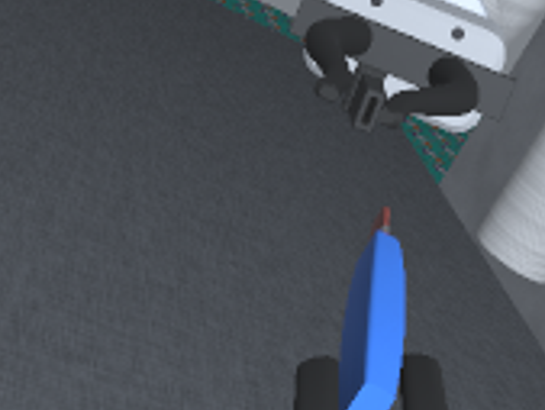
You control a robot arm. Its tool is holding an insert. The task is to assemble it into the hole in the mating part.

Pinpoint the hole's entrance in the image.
(369, 111)
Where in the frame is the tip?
(380, 213)
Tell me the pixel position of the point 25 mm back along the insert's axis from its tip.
(376, 269)
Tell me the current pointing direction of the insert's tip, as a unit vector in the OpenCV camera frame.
[0.12, -0.29, 0.95]
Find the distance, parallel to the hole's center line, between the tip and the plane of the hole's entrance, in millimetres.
Unclear at this size: probably 22 to 48 mm. A closer look would help.
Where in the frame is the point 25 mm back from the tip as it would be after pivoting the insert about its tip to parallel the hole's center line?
(391, 257)
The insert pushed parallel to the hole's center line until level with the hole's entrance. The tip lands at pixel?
(370, 173)
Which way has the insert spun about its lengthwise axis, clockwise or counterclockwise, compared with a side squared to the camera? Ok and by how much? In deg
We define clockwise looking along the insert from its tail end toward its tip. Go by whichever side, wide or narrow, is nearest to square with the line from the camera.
Hard to tell from this view: somewhere between 29° clockwise and 1° clockwise. A closer look or another angle would help.
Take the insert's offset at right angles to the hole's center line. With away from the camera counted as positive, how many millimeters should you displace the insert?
-16.8 mm
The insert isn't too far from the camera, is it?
Yes, it is.
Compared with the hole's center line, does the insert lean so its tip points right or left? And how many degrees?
Right, 8°
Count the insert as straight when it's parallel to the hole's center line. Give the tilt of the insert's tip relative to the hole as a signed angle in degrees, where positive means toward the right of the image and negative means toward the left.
+8°
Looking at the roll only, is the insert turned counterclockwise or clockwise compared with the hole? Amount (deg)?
Can't tell exactly from this view: somewhere between 13° clockwise and 16° counterclockwise. I'd look again from closer, or from another side.
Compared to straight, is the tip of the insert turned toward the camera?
Yes
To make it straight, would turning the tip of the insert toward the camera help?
No
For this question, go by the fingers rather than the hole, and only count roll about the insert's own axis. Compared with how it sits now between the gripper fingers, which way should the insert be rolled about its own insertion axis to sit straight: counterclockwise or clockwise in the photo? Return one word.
counterclockwise
